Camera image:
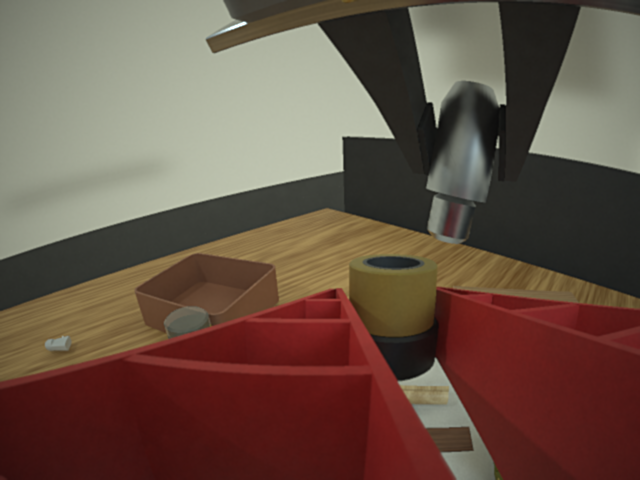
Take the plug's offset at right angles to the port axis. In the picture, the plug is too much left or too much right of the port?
Too much right
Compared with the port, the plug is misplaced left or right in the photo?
Right
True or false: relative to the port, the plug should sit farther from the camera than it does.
False
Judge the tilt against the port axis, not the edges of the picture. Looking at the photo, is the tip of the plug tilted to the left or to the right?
To the left.
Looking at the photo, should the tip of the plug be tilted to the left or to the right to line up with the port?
To the right.
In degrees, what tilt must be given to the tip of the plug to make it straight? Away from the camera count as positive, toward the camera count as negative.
-4°
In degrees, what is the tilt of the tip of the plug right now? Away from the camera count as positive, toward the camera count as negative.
+4°
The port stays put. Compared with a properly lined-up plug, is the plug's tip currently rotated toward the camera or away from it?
The tip is rotated 4° away from the camera.
